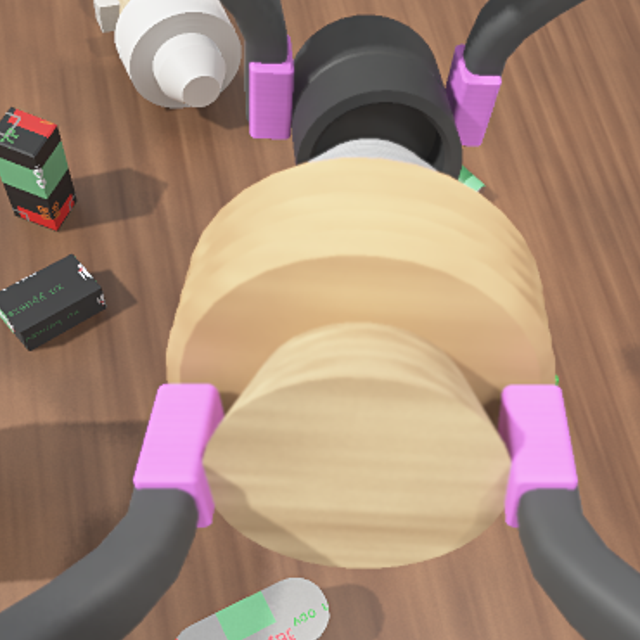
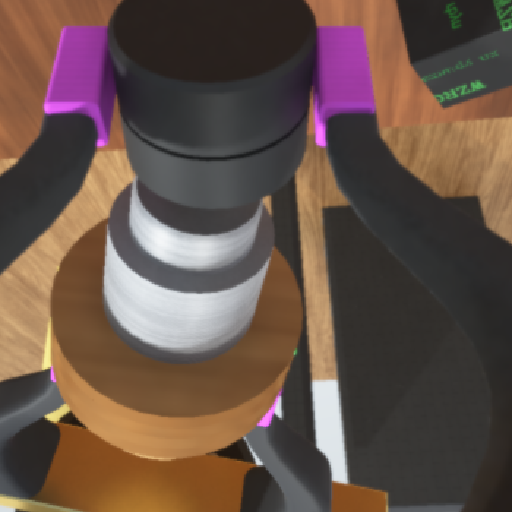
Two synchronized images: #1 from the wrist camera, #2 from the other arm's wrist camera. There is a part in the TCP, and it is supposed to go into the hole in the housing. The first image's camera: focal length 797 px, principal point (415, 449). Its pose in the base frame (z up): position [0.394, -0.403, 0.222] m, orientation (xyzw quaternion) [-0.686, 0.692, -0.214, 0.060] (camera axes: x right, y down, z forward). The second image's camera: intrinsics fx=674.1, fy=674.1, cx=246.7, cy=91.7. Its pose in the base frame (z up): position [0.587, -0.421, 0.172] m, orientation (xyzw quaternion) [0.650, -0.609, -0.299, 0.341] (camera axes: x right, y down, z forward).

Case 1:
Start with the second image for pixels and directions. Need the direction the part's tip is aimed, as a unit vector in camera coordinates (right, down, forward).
[0.17, -0.79, -0.58]
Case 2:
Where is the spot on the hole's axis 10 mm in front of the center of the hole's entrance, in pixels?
(217, 177)
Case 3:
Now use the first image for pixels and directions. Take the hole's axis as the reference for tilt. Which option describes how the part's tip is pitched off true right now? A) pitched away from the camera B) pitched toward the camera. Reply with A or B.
A
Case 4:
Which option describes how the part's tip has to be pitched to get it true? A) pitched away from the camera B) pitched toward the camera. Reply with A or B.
B
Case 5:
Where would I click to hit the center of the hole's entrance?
(380, 167)
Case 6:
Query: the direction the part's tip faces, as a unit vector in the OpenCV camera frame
[-0.01, -0.76, 0.65]
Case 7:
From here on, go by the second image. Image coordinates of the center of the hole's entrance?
(216, 137)
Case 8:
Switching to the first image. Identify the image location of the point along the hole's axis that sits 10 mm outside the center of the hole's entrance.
(388, 205)
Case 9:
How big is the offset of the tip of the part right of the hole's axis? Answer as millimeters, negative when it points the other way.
-2.6
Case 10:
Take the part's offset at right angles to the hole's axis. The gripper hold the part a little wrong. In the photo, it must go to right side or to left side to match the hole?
Right side
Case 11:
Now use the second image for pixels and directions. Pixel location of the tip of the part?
(199, 186)
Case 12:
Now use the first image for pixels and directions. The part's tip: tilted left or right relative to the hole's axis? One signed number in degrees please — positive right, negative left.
7
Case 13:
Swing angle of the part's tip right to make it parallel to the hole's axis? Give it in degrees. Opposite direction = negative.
-7
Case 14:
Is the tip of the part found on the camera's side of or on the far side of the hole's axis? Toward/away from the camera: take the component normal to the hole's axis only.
camera's side
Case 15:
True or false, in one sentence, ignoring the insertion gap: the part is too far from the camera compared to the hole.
False, it is not too far from the camera.
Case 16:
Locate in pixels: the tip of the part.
(371, 200)
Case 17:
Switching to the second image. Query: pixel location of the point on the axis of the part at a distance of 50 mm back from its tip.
(170, 350)
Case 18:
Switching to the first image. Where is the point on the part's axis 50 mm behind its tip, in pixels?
(361, 422)
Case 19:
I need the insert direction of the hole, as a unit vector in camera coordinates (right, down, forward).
[-0.16, -0.83, 0.54]
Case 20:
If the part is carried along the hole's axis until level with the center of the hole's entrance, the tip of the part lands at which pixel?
(363, 160)
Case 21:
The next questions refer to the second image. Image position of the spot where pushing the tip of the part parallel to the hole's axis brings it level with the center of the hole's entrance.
(196, 143)
